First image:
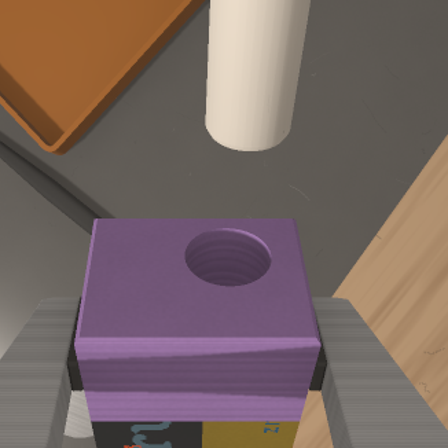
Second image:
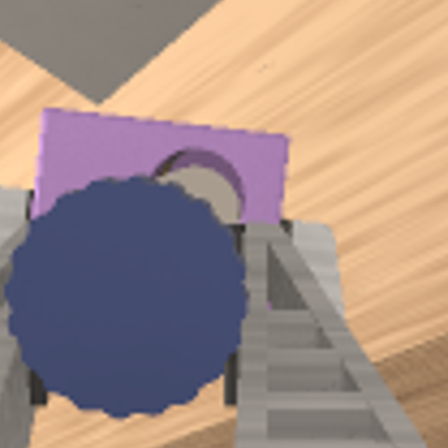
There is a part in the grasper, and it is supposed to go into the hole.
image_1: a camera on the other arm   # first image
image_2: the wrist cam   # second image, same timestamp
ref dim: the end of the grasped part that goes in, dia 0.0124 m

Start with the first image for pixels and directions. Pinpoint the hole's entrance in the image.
[228, 255]
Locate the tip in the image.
[247, 130]
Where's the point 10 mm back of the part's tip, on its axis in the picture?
[253, 62]
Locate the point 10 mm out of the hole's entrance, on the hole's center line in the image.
[231, 210]
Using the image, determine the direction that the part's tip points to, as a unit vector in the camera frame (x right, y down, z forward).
[-0.01, 0.66, 0.75]
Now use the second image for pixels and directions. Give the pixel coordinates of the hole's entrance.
[195, 198]
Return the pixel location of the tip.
[195, 211]
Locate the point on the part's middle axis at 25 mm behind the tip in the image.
[186, 223]
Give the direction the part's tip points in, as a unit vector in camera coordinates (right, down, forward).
[0.00, -0.10, 0.99]
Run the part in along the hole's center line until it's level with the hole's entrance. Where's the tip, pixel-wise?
[203, 202]
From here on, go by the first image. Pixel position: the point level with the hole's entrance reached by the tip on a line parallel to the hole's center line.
[235, 257]
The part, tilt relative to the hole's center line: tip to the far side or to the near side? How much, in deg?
0°
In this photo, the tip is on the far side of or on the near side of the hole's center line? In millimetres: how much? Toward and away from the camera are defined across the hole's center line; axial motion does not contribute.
0.3 mm to the near side
